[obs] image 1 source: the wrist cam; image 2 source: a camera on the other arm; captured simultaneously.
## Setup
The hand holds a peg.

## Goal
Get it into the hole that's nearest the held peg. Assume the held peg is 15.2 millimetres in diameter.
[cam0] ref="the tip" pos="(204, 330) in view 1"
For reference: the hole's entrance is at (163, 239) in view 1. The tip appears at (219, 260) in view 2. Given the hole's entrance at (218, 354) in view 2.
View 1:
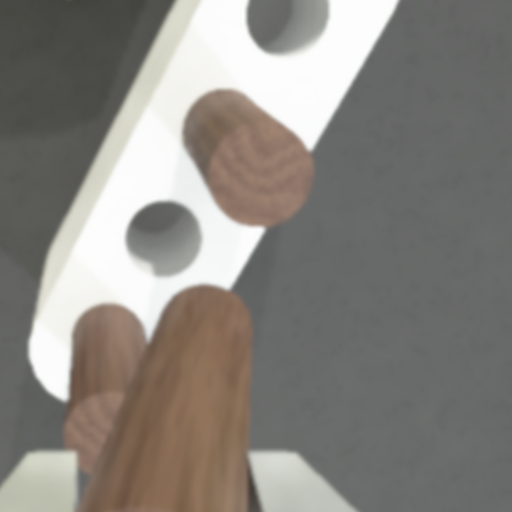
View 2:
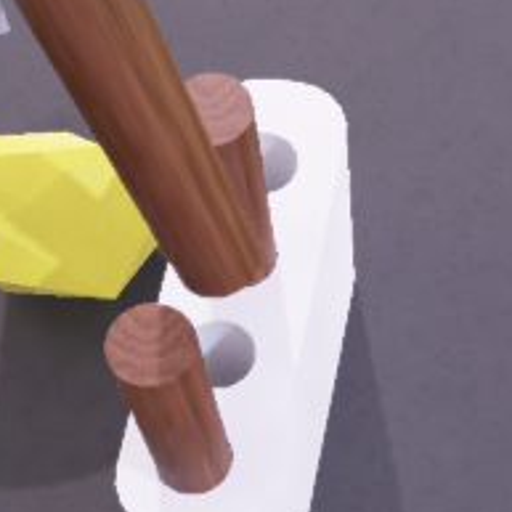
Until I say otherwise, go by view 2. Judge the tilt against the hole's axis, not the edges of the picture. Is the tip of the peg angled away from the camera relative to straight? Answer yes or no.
no
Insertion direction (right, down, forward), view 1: [0.00, -0.41, 0.91]
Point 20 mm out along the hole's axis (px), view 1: (169, 264)
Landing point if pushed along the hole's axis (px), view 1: (184, 264)
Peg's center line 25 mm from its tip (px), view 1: (195, 370)

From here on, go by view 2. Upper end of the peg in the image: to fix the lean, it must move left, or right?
right

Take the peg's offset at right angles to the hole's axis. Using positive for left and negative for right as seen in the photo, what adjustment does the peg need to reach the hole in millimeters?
+4.5 mm

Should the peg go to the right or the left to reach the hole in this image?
The left

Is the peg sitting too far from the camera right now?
No

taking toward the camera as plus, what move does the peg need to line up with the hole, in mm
-4.7 mm
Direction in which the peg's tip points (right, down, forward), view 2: [0.17, 0.37, 0.91]
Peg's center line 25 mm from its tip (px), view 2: (174, 176)
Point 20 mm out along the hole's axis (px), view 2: (205, 307)
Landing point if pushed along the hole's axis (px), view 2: (244, 368)

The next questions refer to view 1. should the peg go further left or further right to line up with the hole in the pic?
further left

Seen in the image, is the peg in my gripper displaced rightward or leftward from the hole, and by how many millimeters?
Rightward, 4.3 mm

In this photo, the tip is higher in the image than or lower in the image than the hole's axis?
Lower

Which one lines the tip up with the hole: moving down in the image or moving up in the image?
Up
